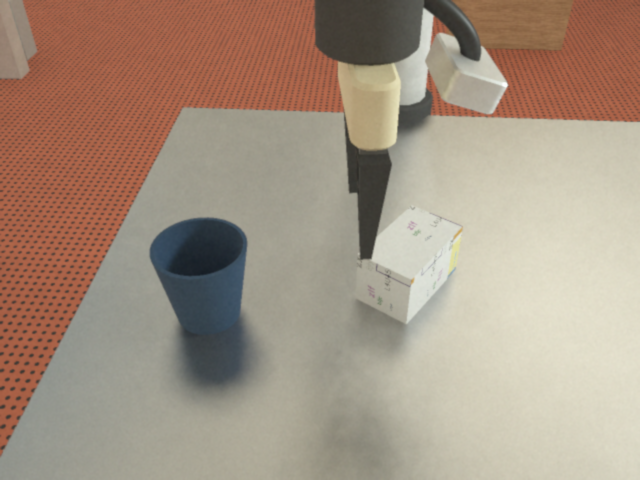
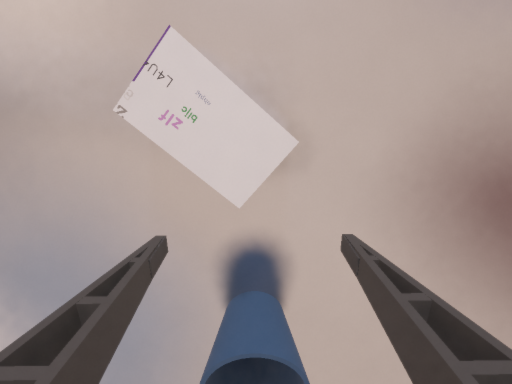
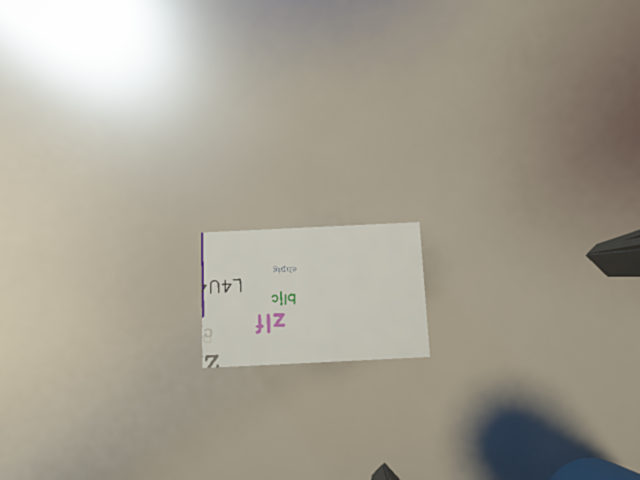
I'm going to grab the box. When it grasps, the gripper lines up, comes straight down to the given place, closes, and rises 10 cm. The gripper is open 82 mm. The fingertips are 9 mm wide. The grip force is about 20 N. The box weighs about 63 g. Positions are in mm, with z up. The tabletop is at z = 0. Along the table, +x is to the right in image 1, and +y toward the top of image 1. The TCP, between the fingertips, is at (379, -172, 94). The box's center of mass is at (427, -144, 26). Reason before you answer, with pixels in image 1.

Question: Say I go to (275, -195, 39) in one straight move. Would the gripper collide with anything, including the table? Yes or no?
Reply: Path of the gripper's tip: (359, 222) to (233, 292)
Height above the table: 94 mm to 39 mm
After 108 mm, a finger hits the cup at (236, 225).
Answer: Yes
